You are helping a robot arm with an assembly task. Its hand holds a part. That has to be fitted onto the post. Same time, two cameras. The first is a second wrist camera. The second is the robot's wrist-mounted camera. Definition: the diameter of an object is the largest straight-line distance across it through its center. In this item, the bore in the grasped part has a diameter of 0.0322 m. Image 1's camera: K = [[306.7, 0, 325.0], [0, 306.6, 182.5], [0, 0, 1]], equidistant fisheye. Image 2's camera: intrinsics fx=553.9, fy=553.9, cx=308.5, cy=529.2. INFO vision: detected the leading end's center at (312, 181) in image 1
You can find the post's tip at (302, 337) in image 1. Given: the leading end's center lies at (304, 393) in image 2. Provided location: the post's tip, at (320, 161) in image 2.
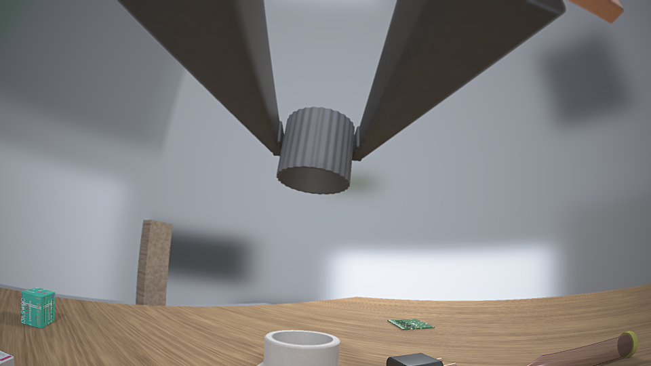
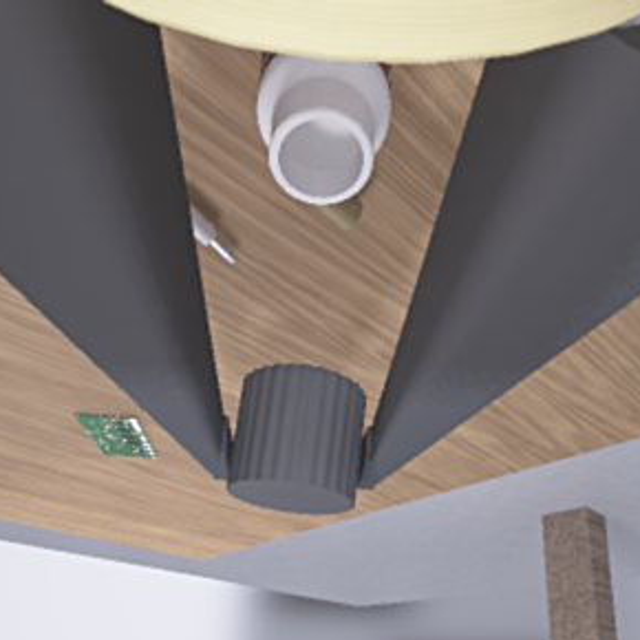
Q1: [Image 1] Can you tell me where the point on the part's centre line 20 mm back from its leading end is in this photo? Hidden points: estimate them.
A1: (318, 145)
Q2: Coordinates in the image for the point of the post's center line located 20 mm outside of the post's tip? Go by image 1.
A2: (304, 291)
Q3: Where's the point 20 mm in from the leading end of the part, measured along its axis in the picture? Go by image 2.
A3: (295, 460)
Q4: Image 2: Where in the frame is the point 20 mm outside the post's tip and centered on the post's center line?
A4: (317, 215)
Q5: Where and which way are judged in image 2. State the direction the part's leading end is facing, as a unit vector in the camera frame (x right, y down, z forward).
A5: [0.12, -0.97, 0.19]
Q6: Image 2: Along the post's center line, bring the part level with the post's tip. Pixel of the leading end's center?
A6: (316, 196)
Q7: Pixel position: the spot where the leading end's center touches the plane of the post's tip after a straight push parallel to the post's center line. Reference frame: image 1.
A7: (304, 331)
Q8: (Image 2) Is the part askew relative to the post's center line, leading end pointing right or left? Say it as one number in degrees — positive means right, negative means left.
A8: 4
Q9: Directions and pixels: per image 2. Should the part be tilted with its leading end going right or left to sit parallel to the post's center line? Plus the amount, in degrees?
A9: Left, 4°
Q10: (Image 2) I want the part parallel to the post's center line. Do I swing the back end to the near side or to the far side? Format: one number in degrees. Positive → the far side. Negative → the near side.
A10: -5
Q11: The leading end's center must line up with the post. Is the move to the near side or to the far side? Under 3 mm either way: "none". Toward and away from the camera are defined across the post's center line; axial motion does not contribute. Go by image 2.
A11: Near side
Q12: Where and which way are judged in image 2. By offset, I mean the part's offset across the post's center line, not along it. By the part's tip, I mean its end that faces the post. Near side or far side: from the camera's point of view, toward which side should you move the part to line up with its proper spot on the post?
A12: Near side
